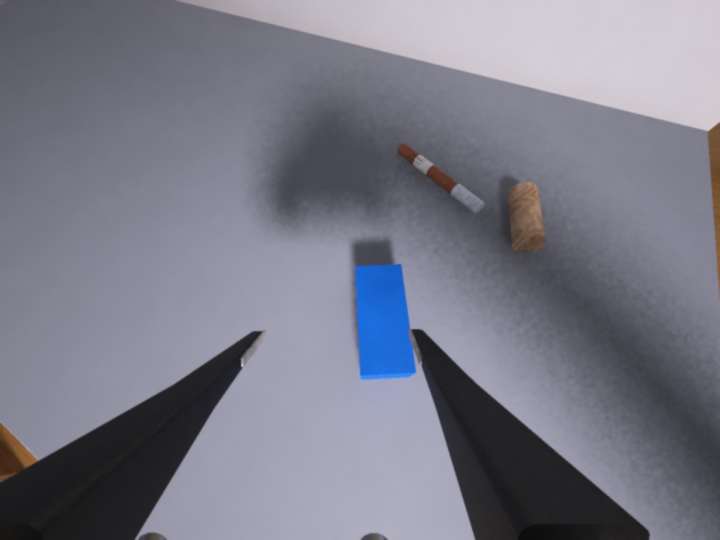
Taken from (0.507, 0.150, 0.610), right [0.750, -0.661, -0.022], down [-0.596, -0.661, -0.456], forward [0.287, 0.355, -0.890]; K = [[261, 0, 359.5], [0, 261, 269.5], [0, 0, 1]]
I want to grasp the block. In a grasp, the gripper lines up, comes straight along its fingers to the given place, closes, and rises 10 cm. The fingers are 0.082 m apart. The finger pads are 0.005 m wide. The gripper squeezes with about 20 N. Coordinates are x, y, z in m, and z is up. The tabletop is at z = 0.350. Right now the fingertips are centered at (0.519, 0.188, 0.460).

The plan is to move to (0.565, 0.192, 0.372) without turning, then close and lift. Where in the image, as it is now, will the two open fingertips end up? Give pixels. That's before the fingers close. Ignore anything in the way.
(338, 320) and (426, 319)

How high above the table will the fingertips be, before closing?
0.022 m

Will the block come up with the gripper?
Yes
